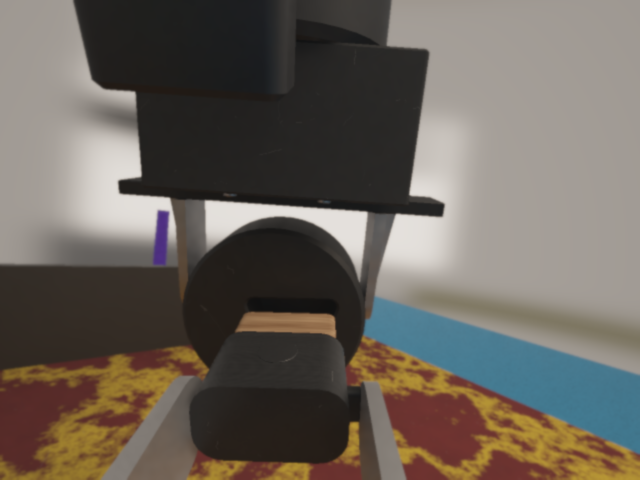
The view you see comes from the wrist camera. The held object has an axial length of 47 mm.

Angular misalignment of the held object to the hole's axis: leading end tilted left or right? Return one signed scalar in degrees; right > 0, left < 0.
0
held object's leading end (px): (289, 332)
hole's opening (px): (291, 321)
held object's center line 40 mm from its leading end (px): (273, 405)
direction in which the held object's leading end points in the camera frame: [0.02, -0.25, 0.97]
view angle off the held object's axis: 29°
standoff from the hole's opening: 8.8 mm
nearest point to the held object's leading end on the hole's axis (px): (289, 332)
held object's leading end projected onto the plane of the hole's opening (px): (291, 321)
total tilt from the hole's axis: 0°
